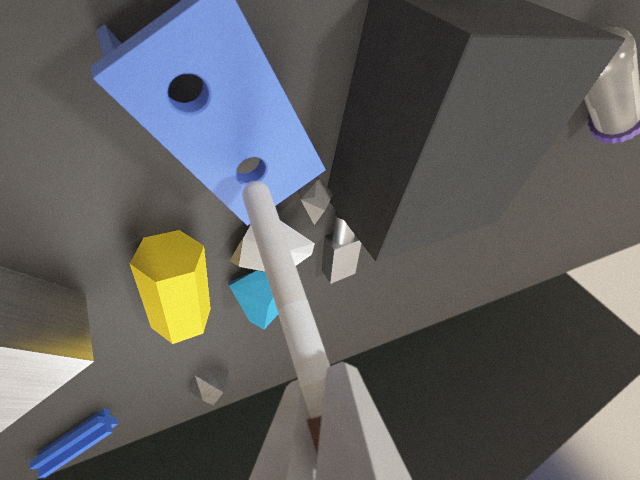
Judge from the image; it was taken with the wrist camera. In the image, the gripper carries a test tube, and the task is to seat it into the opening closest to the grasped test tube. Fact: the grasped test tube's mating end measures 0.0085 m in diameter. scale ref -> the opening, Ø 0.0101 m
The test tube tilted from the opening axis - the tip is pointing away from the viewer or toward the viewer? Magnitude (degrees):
Toward, 15 degrees

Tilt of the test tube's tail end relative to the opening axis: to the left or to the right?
Left

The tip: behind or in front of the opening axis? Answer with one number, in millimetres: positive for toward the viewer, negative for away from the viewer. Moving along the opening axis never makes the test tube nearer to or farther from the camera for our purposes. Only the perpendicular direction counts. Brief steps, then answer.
Tip at (252, 183), opening at (251, 171)
Gap along the axis ≈ 7.6 mm
Pushed straight in, it lands at (244, 169)
Its miss has a component of 5.6 px toward the viewer
Scale that way ≈ 2.45 px/mm
Offset = 5.6 / 2.45 = 2.3 mm
Final answer: 2.3
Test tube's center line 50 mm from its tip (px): (304, 341)
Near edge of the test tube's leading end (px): (250, 180)
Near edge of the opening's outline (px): (245, 160)
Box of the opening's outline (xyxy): [236, 158, 266, 184]
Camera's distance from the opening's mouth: 12.0 cm
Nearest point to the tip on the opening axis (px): (260, 185)
